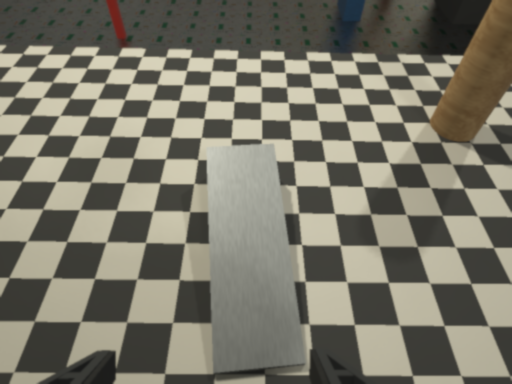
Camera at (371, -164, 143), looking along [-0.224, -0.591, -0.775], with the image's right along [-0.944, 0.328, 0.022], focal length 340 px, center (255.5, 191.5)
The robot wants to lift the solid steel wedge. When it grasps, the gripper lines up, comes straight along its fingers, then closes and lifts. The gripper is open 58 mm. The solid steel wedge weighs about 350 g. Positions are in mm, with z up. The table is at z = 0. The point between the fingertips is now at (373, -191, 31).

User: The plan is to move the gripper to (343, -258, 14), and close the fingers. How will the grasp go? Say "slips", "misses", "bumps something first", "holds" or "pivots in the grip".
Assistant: holds

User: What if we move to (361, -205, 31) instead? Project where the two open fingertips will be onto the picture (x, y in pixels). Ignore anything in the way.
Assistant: (147, 308) and (321, 307)

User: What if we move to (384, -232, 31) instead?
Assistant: (73, 257) and (233, 257)
